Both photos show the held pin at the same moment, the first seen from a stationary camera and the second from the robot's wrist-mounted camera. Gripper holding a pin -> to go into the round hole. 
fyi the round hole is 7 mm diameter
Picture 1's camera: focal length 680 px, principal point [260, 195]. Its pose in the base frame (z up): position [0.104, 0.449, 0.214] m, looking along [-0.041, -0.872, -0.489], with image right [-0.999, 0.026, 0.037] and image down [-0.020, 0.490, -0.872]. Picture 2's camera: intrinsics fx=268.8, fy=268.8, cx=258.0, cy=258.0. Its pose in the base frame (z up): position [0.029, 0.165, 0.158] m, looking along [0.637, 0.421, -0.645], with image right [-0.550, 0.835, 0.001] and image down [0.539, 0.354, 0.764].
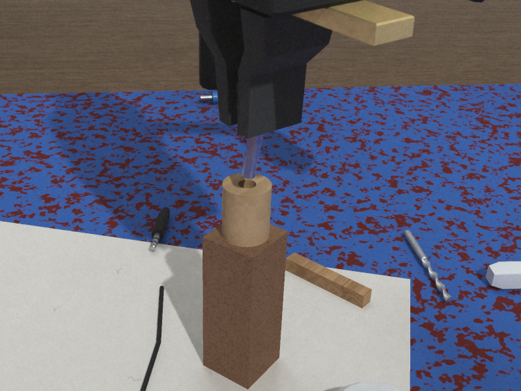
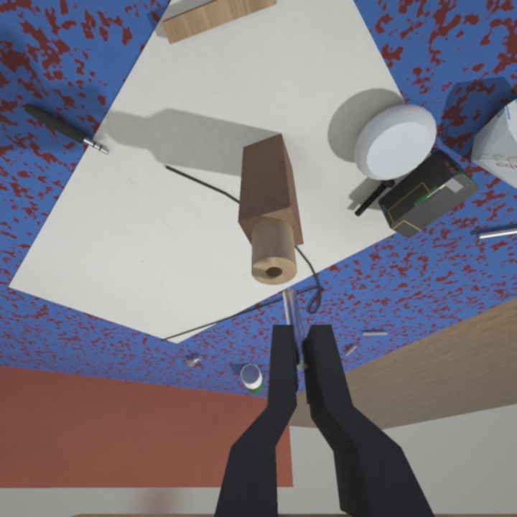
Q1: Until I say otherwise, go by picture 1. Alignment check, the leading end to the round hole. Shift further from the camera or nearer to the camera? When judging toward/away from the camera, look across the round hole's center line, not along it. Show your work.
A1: Picture 1: leading end at [247, 177], round hole at [247, 184]
Picture 2: leading end at [289, 291], round hole at [274, 272]
Let g be the gap along the axis, d the offset away from picture 1's camera, and s the offset to the right in picture 1
s ≈ 0.1 mm
In picture 1 it looks 2.6 mm out along the axis: 0.88 g + 0.47 d = 2.6
In picture 2 it looks 8.3 mm out along the axis: 0.8 g - 0.38 d - 0.47 s = 8.3
Solving: g = 6.9 mm, d = -7.4 mm
Answer: further
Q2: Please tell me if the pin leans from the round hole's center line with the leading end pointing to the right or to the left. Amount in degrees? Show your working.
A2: Leading end at [247, 177]
10 mm back along its center line: [252, 152]
If it were straight, that would be at [248, 152]
The difference has a component of 4.1 px to the right
At about 2.75 px/mm, that's 4.1 / 2.75 = 1.5 mm
Its back end leans asin(1.5 / 10) = 9° that way, so its leading end points to the left
Answer: left, 9°
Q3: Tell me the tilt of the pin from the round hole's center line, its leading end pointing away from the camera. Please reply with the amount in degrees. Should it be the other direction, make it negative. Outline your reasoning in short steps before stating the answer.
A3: If it were straight, the pin would be seen about 62° from end-on
It's seen about 66° from end-on
Its back end leans 66 - 62 = 4° further from the camera, so its leading end points nearer to the camera
Answer: -4
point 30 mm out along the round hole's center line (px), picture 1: [249, 111]
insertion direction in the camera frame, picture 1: [-0.04, 0.87, 0.49]
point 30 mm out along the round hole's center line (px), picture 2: [277, 341]
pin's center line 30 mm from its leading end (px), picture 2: [301, 360]
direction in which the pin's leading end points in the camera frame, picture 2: [-0.04, -0.65, 0.76]
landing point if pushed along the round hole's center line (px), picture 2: [287, 277]
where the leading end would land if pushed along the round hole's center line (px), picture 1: [247, 193]
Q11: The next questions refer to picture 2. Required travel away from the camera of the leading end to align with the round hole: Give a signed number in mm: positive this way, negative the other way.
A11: -4.8
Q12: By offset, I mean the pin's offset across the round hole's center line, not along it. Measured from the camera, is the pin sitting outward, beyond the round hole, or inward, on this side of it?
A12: Outward
